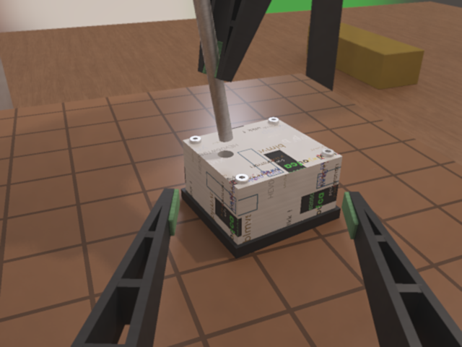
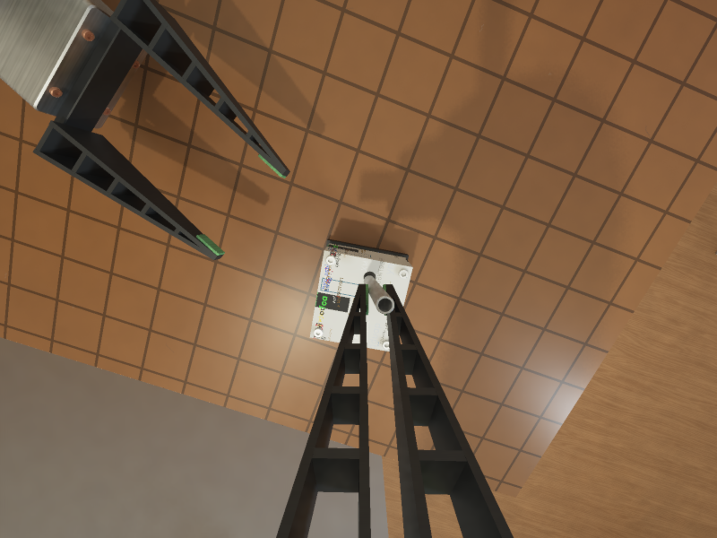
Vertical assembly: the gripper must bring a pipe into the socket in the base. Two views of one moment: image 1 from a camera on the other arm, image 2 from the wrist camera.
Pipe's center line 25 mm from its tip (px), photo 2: (373, 287)
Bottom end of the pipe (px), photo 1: (226, 138)
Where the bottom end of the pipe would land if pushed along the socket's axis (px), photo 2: (368, 277)
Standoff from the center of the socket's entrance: 9.4 mm
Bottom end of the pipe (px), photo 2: (369, 281)

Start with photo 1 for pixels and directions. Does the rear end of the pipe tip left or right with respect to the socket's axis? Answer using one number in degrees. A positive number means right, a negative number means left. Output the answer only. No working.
-9

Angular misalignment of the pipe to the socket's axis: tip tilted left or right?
Right
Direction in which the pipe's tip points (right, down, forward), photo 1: [0.15, 0.83, 0.53]
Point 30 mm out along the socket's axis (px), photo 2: (371, 291)

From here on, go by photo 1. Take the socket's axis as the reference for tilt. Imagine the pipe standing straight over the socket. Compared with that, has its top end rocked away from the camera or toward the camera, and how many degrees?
Toward the camera, 3 degrees.

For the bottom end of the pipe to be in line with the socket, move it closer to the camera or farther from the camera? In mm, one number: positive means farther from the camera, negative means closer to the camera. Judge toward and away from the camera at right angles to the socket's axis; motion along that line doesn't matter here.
+0.5
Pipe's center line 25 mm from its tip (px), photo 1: (218, 95)
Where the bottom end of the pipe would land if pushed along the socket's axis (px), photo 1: (226, 154)
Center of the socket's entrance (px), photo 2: (369, 277)
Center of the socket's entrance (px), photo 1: (225, 154)
